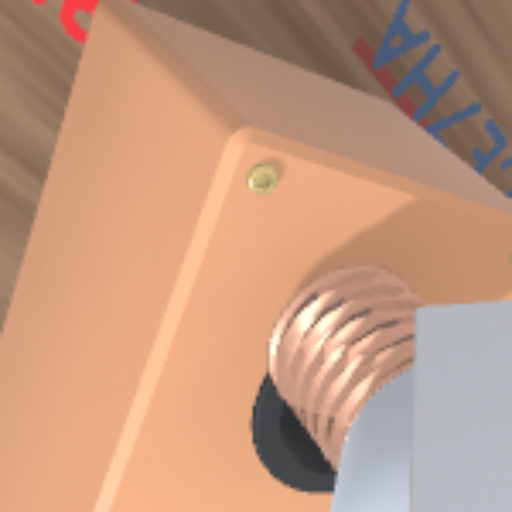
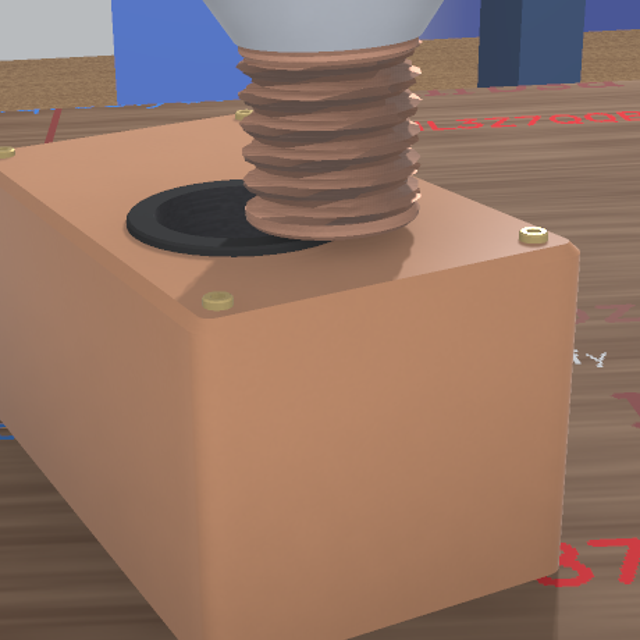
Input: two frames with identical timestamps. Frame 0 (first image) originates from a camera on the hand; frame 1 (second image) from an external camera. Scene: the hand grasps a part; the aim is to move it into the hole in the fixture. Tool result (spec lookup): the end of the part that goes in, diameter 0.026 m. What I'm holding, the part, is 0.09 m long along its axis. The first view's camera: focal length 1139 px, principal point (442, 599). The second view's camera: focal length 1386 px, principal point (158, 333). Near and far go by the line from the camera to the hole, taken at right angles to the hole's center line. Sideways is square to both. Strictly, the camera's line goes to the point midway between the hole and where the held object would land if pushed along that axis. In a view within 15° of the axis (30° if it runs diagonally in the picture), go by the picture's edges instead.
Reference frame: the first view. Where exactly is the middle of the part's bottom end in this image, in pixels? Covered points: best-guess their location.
(341, 336)
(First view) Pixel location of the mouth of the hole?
(354, 407)
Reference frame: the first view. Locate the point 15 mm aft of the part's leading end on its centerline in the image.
(387, 392)
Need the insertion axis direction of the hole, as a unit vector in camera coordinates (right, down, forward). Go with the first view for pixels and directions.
[-0.51, -0.64, 0.58]
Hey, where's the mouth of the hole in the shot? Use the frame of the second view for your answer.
(241, 210)
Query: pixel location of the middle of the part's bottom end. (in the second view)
(332, 216)
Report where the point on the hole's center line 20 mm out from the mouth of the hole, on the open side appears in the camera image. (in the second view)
(237, 78)
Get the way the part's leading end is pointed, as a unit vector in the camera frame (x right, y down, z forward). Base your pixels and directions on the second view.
[0.07, 0.94, 0.35]
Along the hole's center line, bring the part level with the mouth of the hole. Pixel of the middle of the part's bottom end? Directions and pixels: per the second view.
(332, 220)
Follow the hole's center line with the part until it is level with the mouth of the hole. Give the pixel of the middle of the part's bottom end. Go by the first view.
(339, 334)
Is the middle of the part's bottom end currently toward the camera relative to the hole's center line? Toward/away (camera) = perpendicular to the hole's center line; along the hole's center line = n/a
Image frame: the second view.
Yes
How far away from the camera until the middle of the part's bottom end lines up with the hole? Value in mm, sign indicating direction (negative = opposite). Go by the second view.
6.1
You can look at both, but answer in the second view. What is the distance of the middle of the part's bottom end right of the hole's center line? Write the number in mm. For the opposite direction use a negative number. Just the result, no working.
13.3
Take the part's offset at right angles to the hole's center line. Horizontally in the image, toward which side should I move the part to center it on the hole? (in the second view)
The left.
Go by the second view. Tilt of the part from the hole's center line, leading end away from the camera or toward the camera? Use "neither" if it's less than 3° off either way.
neither
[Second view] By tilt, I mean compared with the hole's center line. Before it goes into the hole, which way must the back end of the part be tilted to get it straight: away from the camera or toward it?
The back end must be tilted 2° toward the camera.
